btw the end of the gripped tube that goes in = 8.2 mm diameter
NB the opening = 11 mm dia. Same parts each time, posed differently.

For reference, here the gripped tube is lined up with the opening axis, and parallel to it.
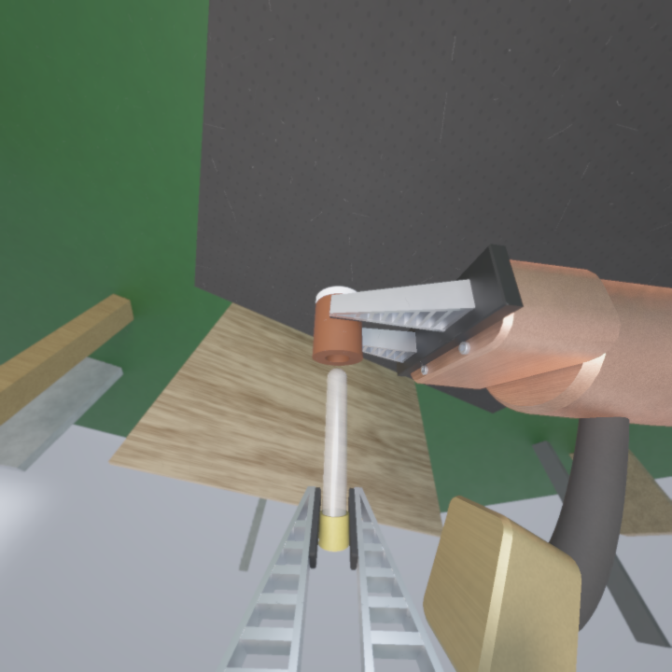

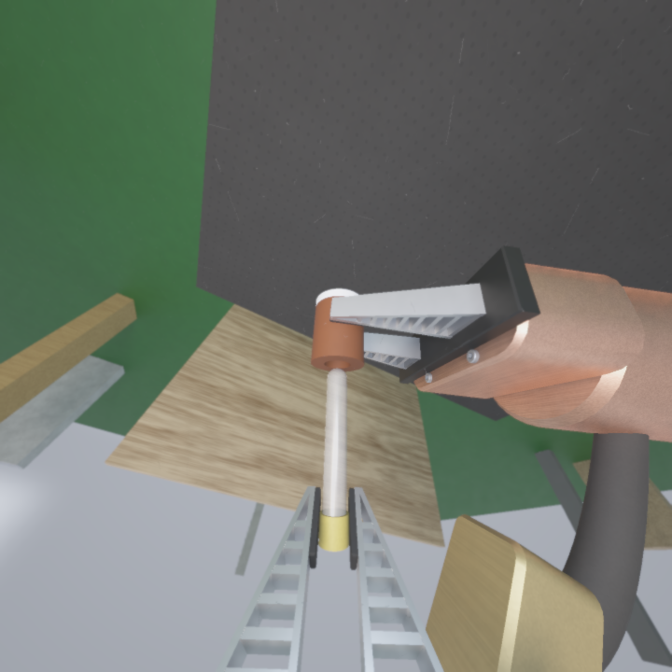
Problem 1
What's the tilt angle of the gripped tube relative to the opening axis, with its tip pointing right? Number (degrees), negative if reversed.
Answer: -1

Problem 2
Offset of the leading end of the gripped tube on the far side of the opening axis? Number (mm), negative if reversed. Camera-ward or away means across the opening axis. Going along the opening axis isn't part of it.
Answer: 4

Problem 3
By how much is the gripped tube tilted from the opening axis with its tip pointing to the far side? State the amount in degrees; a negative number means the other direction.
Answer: -1

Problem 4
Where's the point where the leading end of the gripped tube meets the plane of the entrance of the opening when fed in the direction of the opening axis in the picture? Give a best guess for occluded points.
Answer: (337, 367)
